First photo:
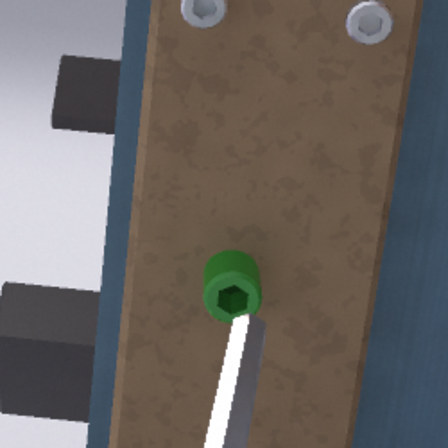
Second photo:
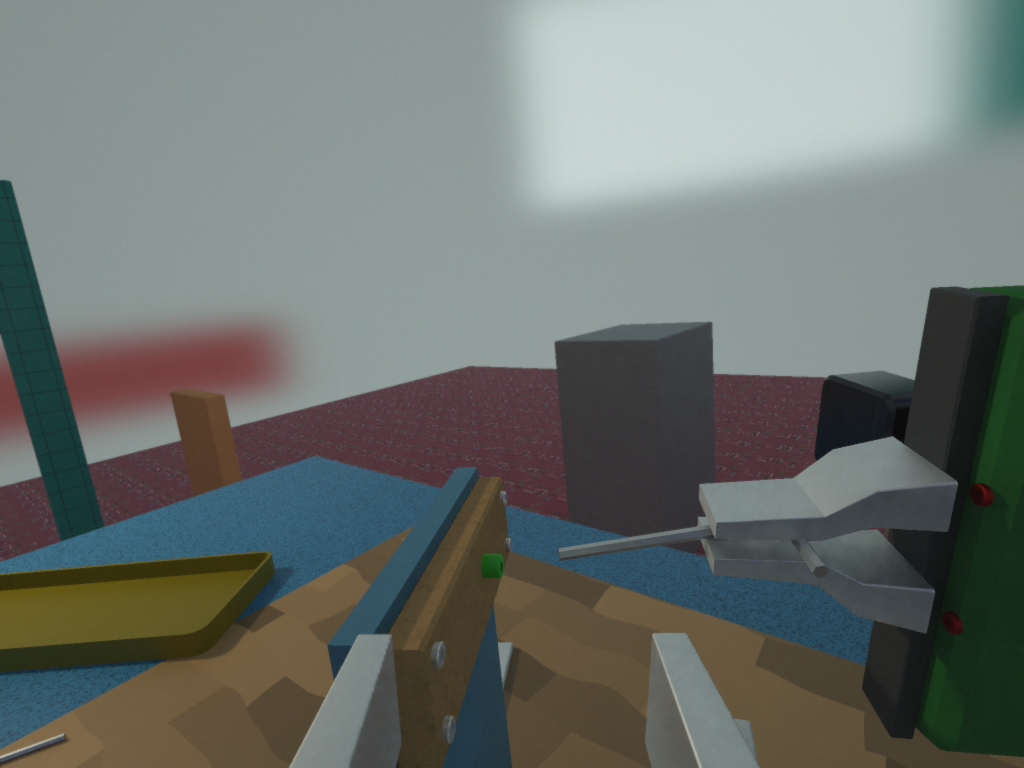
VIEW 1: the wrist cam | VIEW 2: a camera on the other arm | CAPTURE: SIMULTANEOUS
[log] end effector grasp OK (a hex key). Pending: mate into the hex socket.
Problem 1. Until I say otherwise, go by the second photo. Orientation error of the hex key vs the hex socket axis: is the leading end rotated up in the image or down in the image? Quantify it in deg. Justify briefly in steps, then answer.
Leading end at (559, 554)
30 mm back along its center line: (667, 537)
If it were straight, that would be at (669, 554)
The difference has a component of 16.0 px up in the image
At about 3.87 px/mm, that's 16.0 / 3.87 = 4.1 mm
Its tail end leans asin(4.1 / 30) = 8° that way, so its leading end points down in the image
Final answer: down, 8°

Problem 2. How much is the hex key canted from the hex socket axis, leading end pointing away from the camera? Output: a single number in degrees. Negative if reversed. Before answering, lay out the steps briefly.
If it were straight, the hex key would be seen about 84° from end-on
It's seen about 80° from end-on
Its tail end leans 84 - 80 = 4° toward the camera, so its leading end points away from the camera
Final answer: 4

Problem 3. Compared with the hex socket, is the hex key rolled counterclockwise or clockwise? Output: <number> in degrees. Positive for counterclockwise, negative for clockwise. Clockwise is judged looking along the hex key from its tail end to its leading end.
6

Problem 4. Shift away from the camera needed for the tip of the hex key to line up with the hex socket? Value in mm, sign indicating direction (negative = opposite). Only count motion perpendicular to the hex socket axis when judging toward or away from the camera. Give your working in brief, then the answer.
The second photo: leading end at (559, 554), hex socket at (501, 566)
The first photo: leading end at (250, 327), hex socket at (232, 299)
Let g be the gap along the axis, d the offset away from the second photo's camera, and s the offset downward in the second photo
s ≈ -3.0 mm
In the second photo it looks 16.3 mm out along the axis: 0.98 g + 0.2 d = 16.3
In the first photo it looks 2.6 mm out along the axis: 0.52 g - 0.66 d + 0.55 s = 2.6
Solving: g = 15.5 mm, d = 5.7 mm
Final answer: -5.7
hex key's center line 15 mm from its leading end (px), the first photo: (230, 426)
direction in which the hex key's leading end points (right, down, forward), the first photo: [0.21, -0.24, 0.95]
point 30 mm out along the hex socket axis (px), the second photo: (612, 565)
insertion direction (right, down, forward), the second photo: [-0.98, 0.06, 0.17]
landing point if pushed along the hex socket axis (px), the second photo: (506, 554)
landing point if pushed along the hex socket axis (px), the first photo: (243, 245)
